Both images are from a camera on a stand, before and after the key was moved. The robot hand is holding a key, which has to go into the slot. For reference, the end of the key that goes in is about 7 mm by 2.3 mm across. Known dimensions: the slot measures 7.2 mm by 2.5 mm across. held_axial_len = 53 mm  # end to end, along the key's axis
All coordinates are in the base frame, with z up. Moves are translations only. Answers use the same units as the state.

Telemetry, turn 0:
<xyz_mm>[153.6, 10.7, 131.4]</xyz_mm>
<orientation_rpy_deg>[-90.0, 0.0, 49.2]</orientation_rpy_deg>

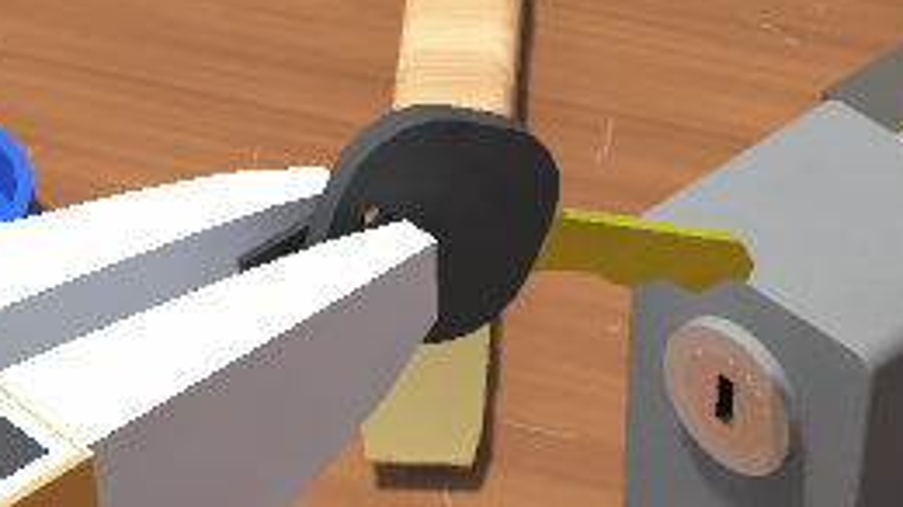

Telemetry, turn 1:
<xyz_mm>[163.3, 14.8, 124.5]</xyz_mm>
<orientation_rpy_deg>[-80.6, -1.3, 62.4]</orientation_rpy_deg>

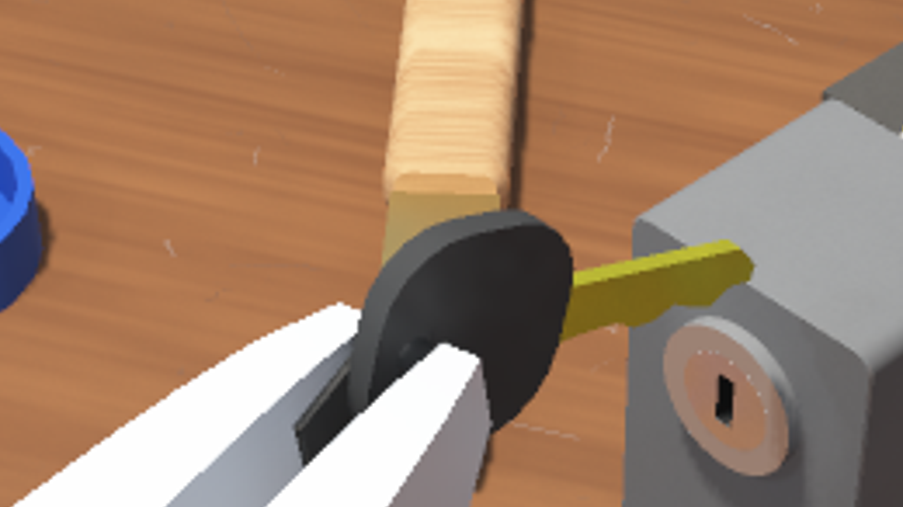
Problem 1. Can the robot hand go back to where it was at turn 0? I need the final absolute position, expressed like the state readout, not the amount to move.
[153.6, 10.7, 131.4]
